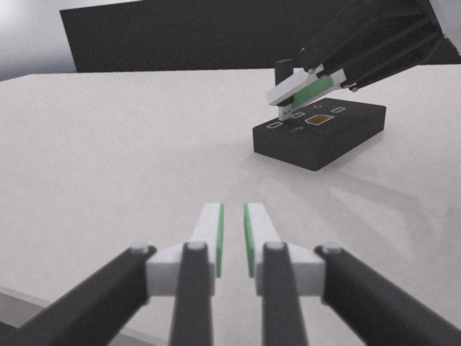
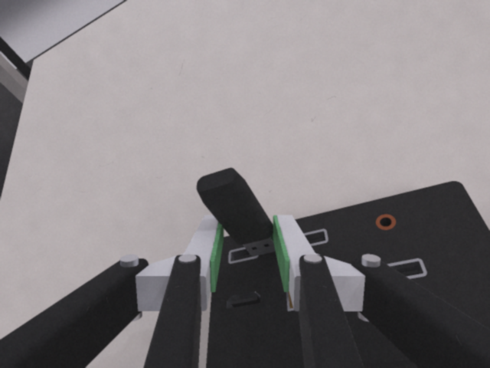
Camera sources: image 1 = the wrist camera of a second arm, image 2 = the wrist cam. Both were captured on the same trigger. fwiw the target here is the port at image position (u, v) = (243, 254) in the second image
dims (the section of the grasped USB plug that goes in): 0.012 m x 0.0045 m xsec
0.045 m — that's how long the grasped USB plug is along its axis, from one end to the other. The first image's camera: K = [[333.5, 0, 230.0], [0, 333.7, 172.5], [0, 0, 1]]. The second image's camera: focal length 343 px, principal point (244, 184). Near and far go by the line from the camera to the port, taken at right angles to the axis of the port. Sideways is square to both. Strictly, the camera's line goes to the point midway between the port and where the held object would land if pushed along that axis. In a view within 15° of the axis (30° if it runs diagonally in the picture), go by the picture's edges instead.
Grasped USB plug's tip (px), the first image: (285, 118)
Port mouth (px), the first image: (274, 125)
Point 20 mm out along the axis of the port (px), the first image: (274, 100)
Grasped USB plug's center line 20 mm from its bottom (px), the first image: (284, 94)
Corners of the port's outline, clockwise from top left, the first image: (267, 126), (277, 122), (282, 123), (272, 127)
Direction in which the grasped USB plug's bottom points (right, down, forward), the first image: [0.10, 0.89, 0.45]
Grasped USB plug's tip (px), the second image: (265, 249)
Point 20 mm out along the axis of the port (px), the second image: (223, 229)
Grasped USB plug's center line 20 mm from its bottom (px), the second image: (246, 222)
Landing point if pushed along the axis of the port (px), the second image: (267, 252)
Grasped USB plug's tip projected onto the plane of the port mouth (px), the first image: (285, 121)
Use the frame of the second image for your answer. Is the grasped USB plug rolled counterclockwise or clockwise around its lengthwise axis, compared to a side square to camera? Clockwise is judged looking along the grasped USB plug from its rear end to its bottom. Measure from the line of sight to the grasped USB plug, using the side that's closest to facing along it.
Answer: Clockwise
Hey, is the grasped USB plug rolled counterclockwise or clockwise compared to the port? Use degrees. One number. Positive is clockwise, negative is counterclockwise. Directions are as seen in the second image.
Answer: 0.0
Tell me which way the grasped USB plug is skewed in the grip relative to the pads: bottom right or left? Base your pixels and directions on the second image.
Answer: Right
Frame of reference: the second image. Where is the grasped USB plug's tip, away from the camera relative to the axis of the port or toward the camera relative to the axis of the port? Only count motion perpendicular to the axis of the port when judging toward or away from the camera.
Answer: Toward
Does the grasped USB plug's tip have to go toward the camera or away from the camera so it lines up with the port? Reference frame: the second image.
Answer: Away
